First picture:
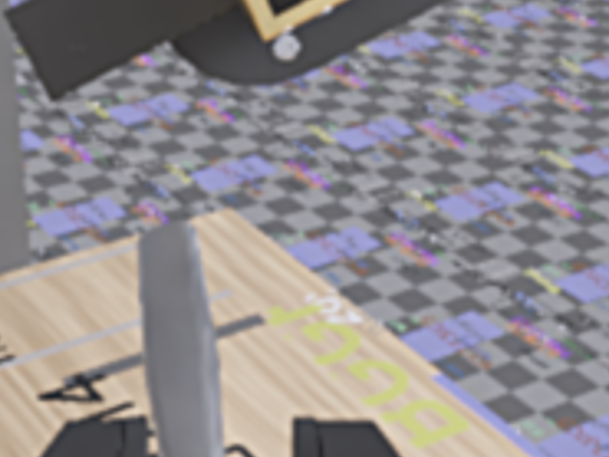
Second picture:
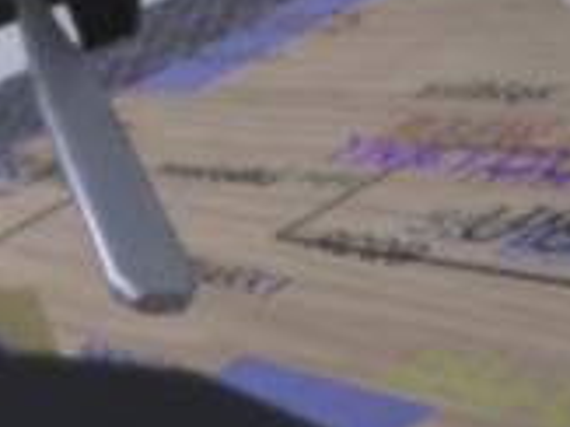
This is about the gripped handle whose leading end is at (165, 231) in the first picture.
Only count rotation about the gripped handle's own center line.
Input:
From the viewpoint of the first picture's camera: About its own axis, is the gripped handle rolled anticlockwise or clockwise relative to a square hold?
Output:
anticlockwise

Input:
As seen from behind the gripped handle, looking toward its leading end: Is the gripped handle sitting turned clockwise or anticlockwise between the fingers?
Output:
anticlockwise

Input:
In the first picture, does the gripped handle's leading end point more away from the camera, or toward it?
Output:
away
